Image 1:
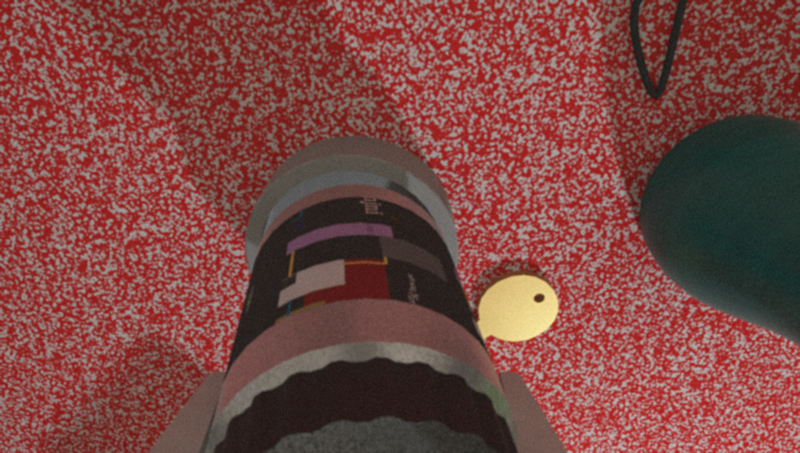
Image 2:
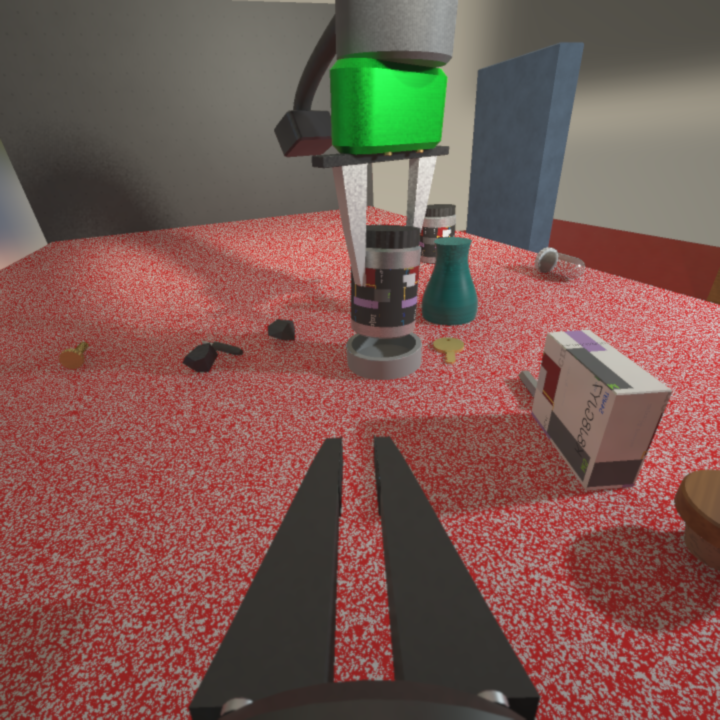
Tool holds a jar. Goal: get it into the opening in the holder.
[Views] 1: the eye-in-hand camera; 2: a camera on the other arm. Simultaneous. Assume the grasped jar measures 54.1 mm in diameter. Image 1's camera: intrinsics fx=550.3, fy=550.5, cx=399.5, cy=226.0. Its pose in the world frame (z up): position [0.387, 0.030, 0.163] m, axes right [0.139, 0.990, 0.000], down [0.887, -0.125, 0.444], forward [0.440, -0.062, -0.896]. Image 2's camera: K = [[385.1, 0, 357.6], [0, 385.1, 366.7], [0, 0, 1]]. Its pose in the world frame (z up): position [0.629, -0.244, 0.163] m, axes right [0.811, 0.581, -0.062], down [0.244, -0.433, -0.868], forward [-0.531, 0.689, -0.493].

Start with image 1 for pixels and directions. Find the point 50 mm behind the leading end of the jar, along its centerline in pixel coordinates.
(361, 398)
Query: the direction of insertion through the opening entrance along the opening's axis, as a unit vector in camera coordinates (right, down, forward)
[0.00, -0.44, 0.90]
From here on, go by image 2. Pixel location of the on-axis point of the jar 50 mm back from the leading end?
(384, 268)
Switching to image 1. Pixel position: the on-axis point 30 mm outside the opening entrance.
(342, 314)
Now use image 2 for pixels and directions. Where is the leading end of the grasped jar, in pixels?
(382, 328)
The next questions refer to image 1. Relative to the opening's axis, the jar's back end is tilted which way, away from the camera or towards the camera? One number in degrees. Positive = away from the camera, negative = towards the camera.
-1
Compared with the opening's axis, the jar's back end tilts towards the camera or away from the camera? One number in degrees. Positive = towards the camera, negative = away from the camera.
1
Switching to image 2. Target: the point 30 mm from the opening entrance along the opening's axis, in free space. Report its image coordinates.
(382, 309)
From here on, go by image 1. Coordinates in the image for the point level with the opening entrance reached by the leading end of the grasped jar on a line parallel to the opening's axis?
(356, 250)
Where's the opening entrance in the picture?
(352, 256)
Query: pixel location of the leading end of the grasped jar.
(353, 271)
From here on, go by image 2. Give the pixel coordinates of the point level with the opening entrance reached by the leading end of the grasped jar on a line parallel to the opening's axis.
(382, 341)
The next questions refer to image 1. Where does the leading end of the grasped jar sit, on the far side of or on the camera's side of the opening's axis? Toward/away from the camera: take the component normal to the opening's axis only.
Camera's side
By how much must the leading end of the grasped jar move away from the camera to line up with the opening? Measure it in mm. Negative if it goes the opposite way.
2
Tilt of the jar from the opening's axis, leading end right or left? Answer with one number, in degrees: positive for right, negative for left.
-6
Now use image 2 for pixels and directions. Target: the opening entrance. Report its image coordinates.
(383, 342)
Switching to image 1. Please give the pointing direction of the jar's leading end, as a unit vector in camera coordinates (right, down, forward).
[-0.11, -0.44, 0.89]
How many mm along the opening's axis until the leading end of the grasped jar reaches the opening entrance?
12 mm
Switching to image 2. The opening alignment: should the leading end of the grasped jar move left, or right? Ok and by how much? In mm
Right, 1 mm
